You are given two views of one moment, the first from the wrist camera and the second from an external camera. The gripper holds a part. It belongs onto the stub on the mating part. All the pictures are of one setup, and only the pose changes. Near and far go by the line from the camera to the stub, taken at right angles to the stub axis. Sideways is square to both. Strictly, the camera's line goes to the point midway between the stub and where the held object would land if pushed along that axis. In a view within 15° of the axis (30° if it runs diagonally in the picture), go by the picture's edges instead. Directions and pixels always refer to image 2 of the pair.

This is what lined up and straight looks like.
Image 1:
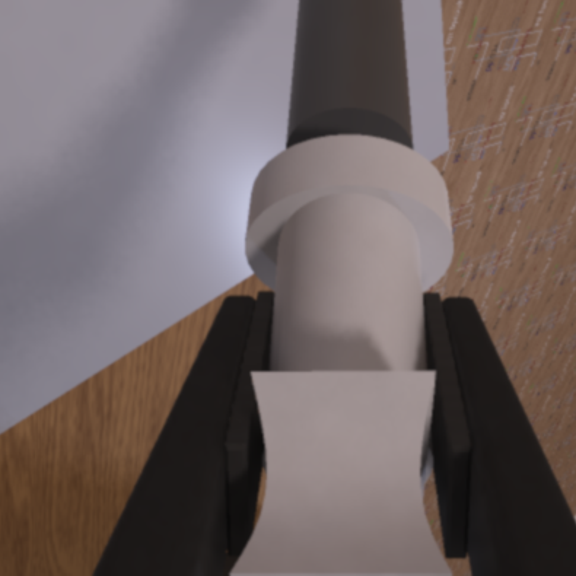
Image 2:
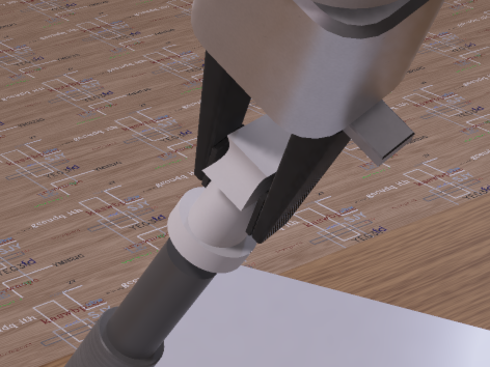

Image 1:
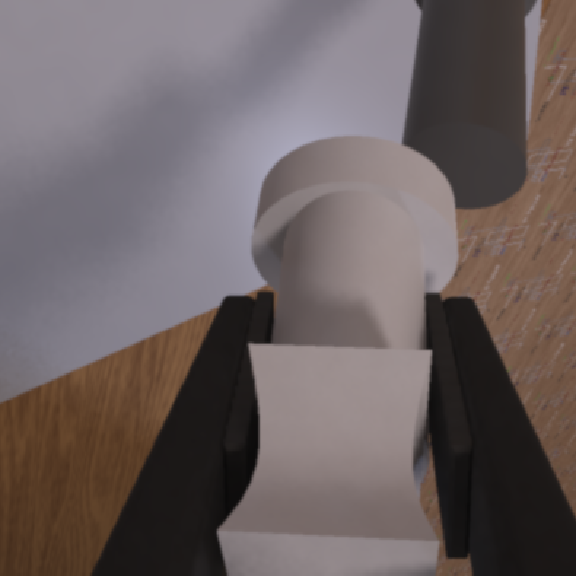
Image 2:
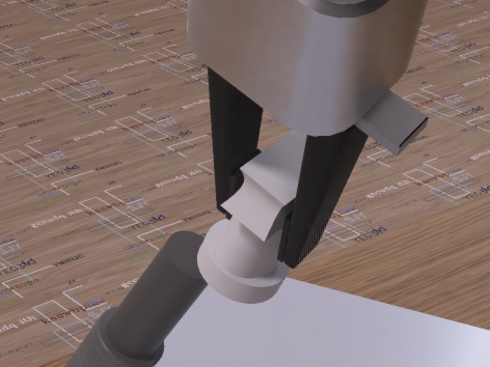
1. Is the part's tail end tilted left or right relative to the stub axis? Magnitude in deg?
7 degrees left
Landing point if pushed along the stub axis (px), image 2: (222, 288)

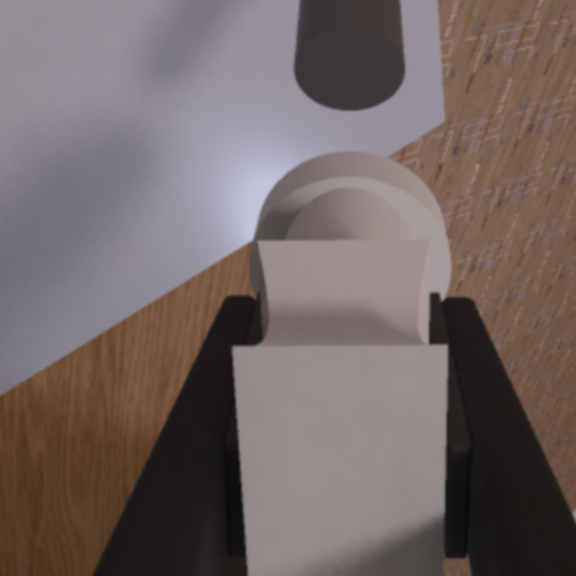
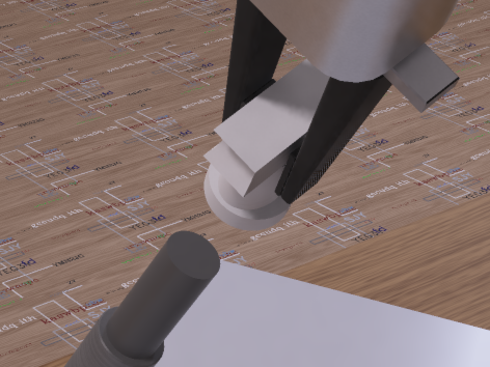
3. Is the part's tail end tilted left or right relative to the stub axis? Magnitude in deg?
6 degrees left
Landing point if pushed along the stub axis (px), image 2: (203, 247)

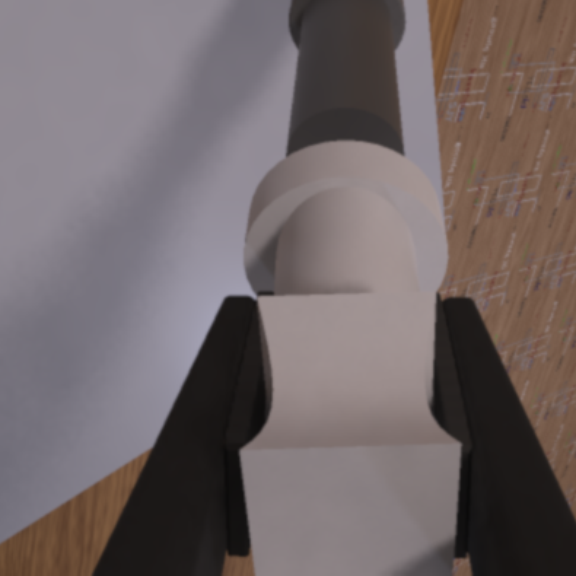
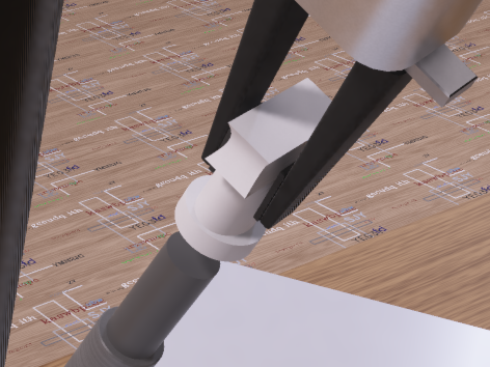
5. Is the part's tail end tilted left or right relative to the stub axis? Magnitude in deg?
2 degrees left
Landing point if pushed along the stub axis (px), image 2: (193, 254)

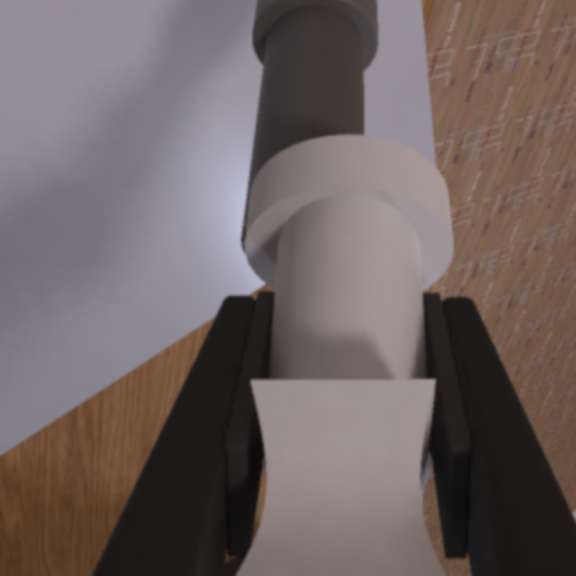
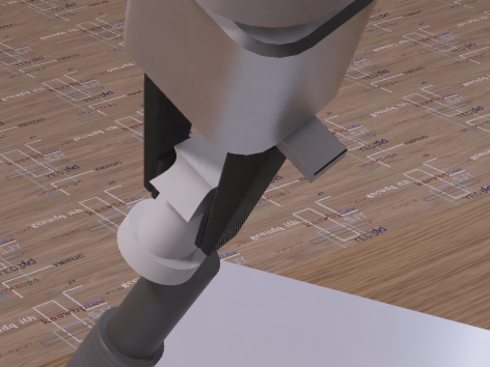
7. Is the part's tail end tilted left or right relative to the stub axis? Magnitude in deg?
0 degrees
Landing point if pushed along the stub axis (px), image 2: (154, 253)
